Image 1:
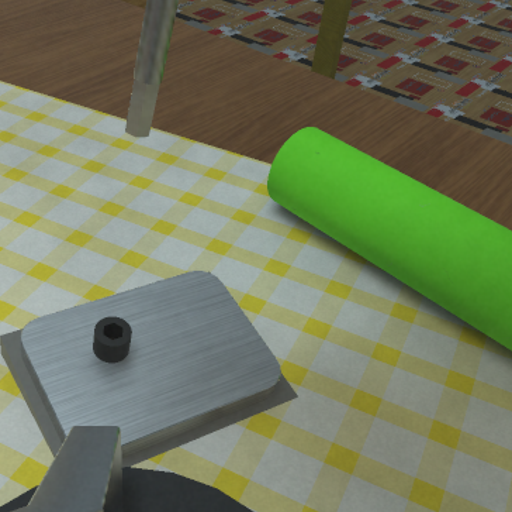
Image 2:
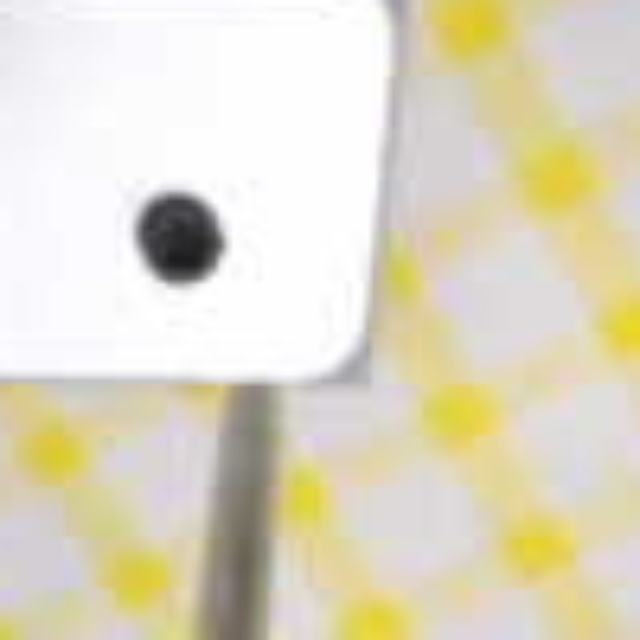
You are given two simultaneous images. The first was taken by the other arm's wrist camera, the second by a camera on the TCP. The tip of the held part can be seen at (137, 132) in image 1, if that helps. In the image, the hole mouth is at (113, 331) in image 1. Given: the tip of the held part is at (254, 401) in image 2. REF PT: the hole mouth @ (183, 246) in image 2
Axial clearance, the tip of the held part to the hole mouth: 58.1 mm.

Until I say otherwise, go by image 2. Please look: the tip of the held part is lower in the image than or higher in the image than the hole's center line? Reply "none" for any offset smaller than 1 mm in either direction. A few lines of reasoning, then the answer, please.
Tip at (254, 401), hole at (183, 246)
Gap along the axis ≈ 58.1 mm
Pushed straight in, it lands at (184, 246)
Its miss has a component of 0.5 px down in the image
Scale that way ≈ 9.63 px/mm
Offset = 0.5 / 9.63 = 0.1 mm
So: none
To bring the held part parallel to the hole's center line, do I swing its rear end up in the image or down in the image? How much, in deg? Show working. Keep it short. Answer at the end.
Tip at (254, 401)
30 mm back along its center line: (238, 564)
If it were straight, that would be at (308, 520)
The difference has a component of 49.8 px down in the image
At about 13.61 px/mm, that's 49.8 / 13.61 = 3.7 mm
Its rear end leans asin(3.7 / 30) = 7° that way, so its tip points up in the image
So: up, 7 degrees
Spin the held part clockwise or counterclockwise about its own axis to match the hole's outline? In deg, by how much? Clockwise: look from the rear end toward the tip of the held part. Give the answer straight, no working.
0 degrees
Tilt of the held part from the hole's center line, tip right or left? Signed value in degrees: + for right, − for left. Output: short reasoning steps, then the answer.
Tip at (254, 401)
30 mm back along its center line: (238, 564)
If it were straight, that would be at (308, 520)
The difference has a component of 63.6 px left
At about 14.76 px/mm, that's 63.6 / 14.76 = 4.3 mm
Its rear end leans asin(4.3 / 30) = 8° that way, so its tip points right
So: 8
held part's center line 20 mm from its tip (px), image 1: (159, 18)
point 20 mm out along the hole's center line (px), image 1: (120, 275)
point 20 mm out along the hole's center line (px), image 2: (203, 291)
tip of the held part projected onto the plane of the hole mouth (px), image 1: (112, 331)
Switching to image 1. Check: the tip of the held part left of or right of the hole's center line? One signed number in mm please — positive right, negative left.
-0.1
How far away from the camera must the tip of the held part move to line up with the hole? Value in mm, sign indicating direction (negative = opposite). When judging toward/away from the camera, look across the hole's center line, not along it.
0.0
